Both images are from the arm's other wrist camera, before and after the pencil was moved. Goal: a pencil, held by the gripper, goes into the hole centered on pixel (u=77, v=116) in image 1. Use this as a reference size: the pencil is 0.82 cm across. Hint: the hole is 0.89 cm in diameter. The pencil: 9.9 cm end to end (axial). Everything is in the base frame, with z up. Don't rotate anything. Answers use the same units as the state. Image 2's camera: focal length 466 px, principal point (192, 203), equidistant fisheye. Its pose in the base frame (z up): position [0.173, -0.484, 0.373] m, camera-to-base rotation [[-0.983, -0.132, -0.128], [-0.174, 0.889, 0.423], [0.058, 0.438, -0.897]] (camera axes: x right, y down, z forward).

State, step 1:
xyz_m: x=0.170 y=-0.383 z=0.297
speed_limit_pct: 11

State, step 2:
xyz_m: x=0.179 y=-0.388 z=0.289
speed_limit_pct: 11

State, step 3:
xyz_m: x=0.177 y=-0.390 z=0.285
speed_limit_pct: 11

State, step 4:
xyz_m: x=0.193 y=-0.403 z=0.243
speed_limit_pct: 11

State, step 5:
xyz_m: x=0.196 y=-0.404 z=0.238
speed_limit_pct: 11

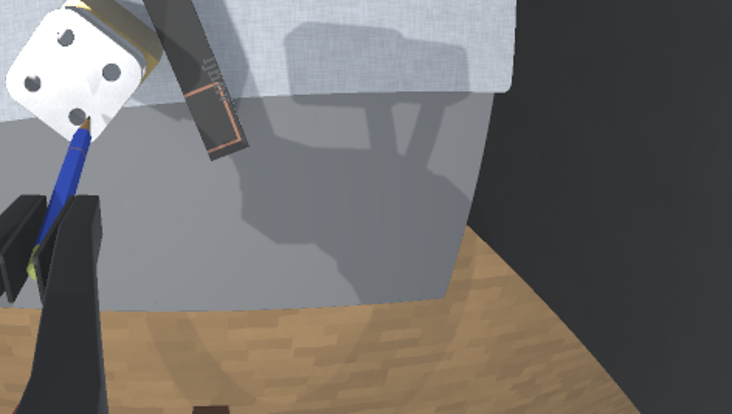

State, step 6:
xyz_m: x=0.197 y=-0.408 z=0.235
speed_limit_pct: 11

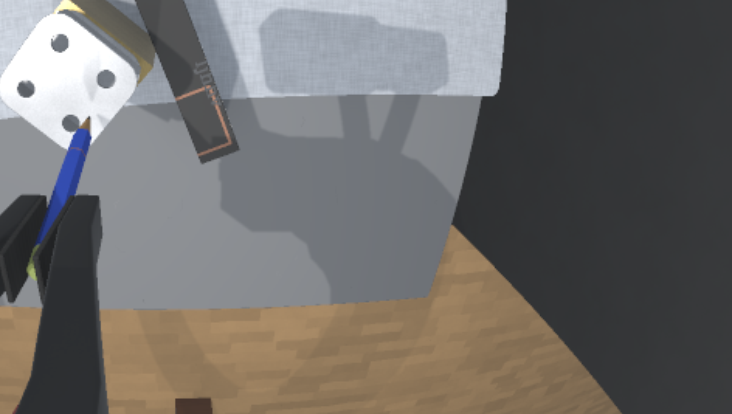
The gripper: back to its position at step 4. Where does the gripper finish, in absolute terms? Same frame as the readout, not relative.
x=0.193 y=-0.403 z=0.243
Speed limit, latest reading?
11%
